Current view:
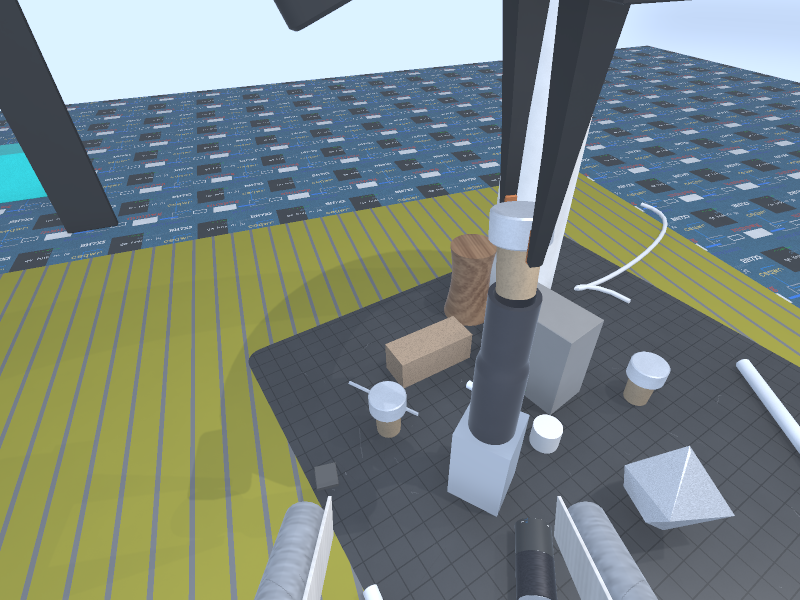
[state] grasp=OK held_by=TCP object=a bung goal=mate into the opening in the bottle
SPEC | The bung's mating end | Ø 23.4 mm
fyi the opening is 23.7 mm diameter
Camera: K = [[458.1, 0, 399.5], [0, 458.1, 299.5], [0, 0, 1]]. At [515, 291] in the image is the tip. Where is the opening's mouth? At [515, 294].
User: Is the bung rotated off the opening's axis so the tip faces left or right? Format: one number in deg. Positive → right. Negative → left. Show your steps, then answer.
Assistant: Tip at [515, 291]
30 mm back along its center line: [520, 239]
If it were straight, that would be at [523, 244]
The difference has a component of 4.6 px left
At about 1.99 px/mm, that's 4.6 / 1.99 = 2.3 mm
Its rear end leans asin(2.3 / 30) = 4° that way, so its tip points right
Final answer: 4
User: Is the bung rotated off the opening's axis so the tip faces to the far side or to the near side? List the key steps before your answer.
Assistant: If it were straight, the bung would be seen about 53° from end-on
It's seen about 64° from end-on
Its rear end leans 64 - 53 = 11° to the far side, so its tip points to the near side
Final answer: Near side
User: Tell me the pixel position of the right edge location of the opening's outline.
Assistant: [536, 298]
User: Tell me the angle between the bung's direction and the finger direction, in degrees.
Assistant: 12°
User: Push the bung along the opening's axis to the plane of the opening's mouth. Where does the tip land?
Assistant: [515, 294]
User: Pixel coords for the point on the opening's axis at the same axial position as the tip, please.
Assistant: [515, 291]
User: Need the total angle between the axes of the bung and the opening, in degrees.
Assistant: 12°
